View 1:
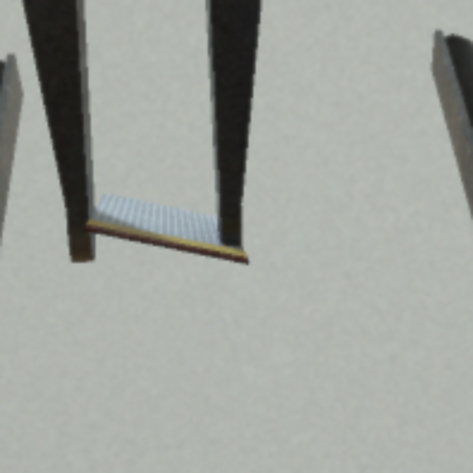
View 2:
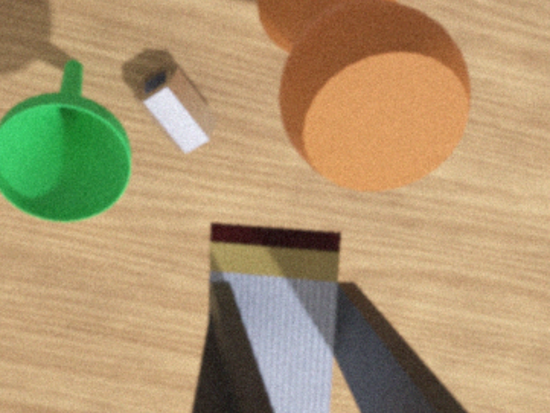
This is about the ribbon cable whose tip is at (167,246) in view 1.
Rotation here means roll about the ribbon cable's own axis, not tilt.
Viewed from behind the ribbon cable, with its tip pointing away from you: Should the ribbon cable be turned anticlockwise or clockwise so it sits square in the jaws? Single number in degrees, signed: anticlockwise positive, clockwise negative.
-16
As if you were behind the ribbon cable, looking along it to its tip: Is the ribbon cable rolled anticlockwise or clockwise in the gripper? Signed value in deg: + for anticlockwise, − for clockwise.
+16
